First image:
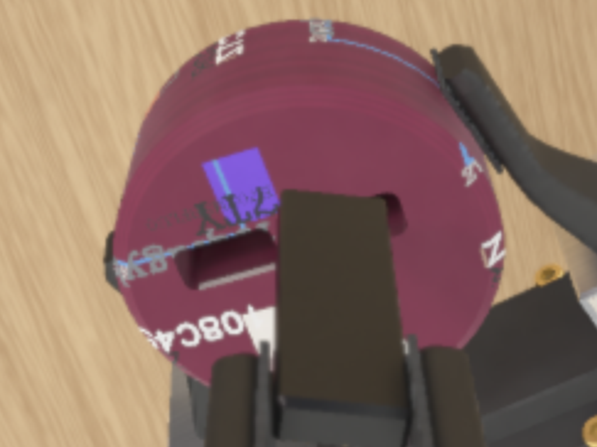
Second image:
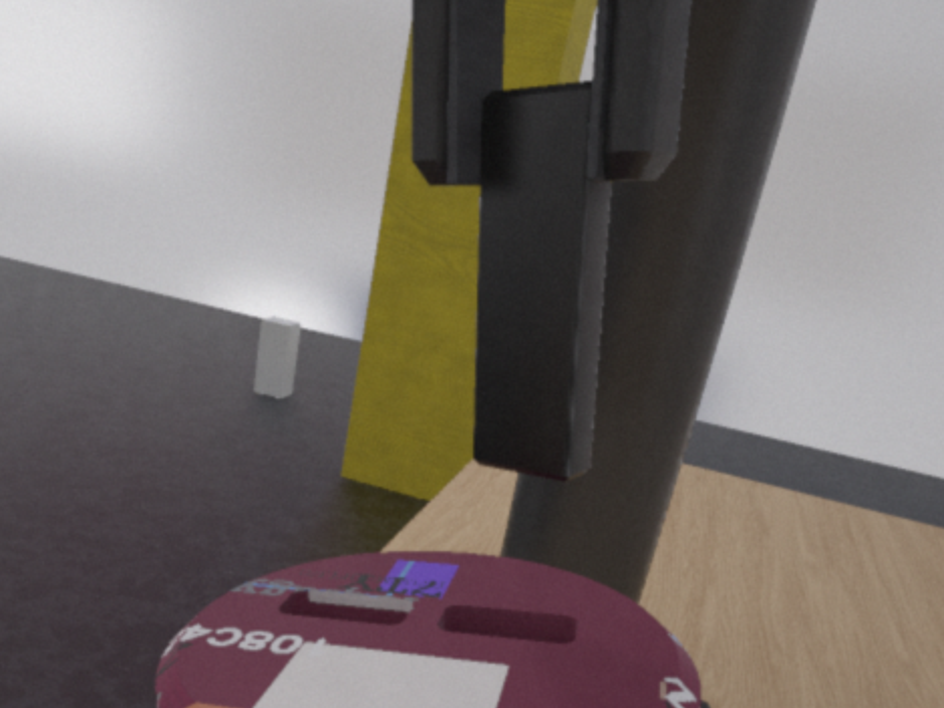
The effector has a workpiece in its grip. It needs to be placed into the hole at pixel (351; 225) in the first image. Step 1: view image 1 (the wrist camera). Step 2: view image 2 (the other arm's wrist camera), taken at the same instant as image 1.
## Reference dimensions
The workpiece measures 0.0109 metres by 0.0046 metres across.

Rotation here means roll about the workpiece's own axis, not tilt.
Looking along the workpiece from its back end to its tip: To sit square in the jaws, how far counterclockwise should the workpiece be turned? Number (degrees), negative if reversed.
+10

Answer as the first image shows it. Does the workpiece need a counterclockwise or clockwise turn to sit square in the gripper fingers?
counterclockwise

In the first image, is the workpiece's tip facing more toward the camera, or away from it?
away
